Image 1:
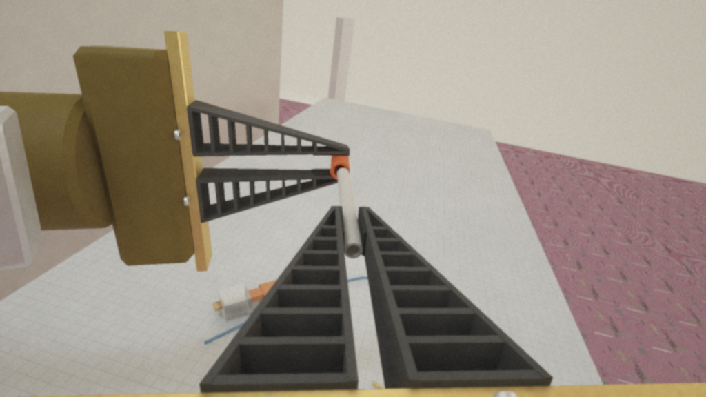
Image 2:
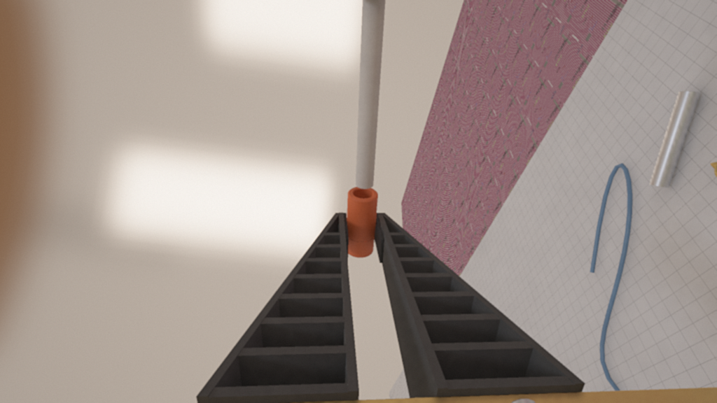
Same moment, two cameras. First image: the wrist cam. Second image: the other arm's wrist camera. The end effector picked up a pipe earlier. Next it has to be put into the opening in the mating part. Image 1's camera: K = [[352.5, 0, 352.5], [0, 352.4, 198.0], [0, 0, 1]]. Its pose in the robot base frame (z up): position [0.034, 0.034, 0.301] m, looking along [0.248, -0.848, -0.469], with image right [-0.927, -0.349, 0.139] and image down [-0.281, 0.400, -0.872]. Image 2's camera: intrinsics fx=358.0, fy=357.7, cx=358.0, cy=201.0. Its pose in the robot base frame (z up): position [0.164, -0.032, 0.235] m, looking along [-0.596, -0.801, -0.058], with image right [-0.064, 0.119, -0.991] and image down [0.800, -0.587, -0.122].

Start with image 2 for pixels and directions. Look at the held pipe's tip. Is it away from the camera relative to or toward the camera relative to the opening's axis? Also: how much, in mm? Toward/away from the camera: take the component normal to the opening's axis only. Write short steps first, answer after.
Image 2: tip at (364, 184), opening at (362, 193)
Image 1: tip at (343, 173), opening at (340, 171)
Let g be the gap along the axis, d the offset away from image 2's camera, and s the offset to the right in image 2
s ≈ 0.3 mm
In image 2 it looks 2.8 mm out along the axis: 0.86 g + 0.5 d = 2.8
In image 1 it looks 1.5 mm across the axis (right is positive): 0.99 d - 0.15 s = 1.5
Solving: g = 2.3 mm, d = 1.6 mm
=> away, 1.6 mm
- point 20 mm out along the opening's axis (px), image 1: (340, 184)
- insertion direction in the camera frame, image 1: [-0.04, -0.40, 0.92]
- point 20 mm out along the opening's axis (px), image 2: (366, 136)
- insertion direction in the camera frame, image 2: [-0.05, 0.85, 0.52]
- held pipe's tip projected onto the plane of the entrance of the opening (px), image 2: (364, 190)
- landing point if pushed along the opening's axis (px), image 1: (342, 172)

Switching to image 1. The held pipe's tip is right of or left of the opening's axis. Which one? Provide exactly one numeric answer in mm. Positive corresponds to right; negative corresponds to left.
1.5

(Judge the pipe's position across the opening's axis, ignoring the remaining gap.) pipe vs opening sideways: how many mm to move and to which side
1.5 mm, left
